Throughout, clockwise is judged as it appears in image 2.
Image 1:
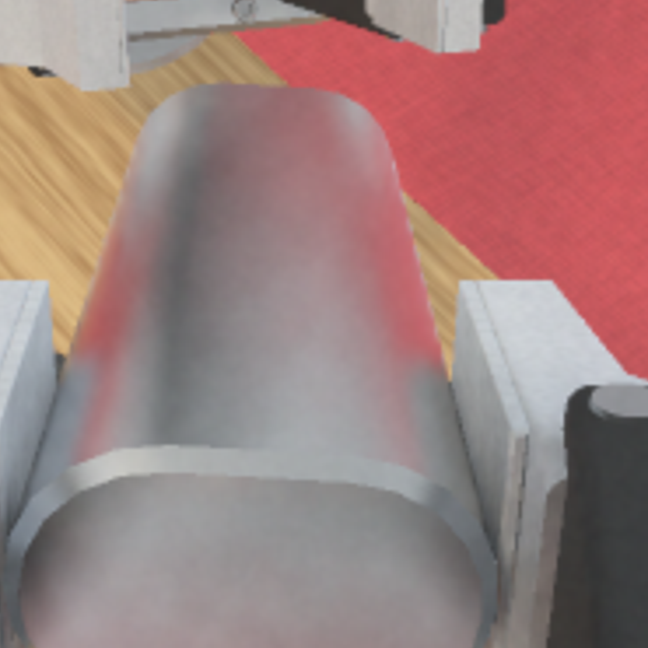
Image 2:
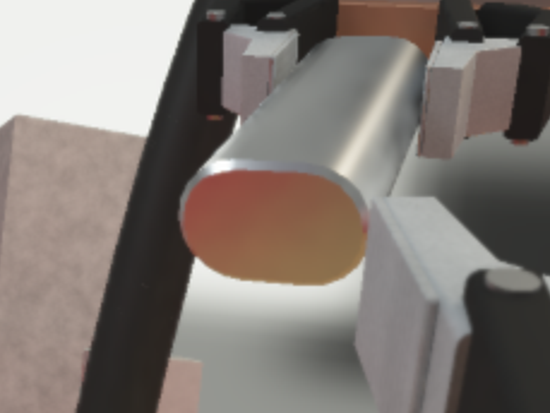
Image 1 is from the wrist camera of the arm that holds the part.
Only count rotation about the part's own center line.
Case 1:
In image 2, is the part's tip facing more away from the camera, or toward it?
Toward
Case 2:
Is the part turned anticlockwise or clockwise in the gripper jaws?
Anticlockwise
